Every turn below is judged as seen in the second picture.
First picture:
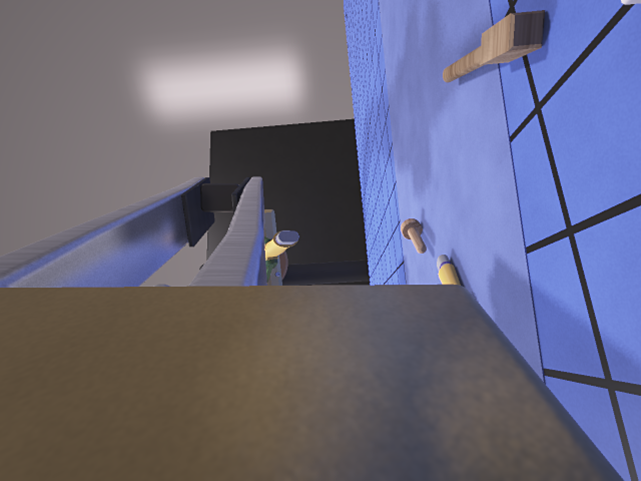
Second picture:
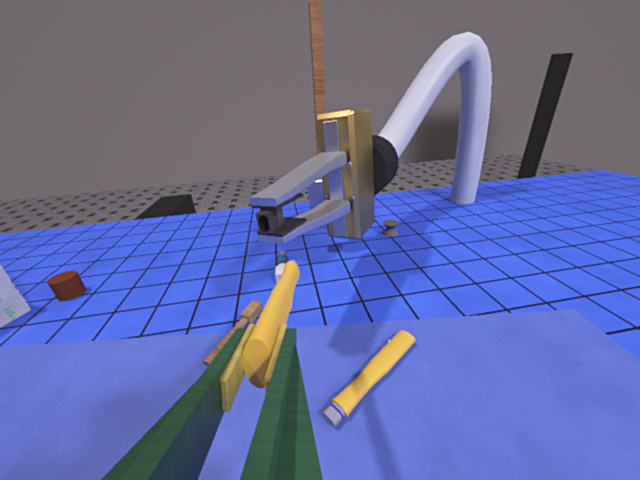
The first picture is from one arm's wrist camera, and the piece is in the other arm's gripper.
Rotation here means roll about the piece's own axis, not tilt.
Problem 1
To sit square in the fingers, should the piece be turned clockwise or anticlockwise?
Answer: clockwise
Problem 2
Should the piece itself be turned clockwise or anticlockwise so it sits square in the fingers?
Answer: clockwise
